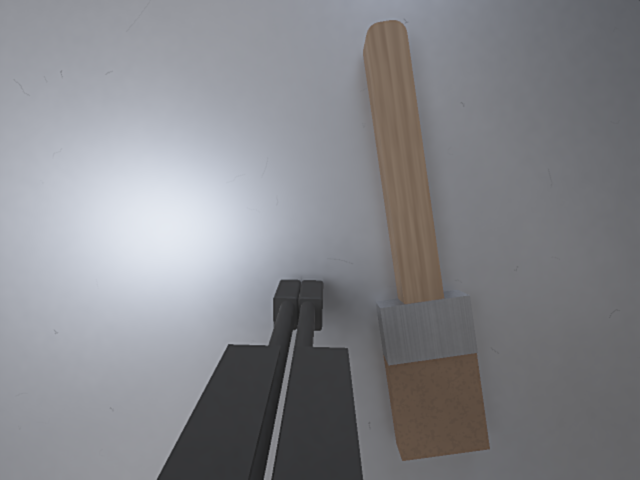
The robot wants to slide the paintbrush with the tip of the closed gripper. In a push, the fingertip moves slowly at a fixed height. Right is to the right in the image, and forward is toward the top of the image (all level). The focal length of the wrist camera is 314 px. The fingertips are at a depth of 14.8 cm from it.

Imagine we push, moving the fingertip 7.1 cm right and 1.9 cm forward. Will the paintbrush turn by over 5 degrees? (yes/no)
yes

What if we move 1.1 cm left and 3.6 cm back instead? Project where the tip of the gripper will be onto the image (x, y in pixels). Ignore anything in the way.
(278, 369)

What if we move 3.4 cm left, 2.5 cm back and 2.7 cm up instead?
(210, 372)
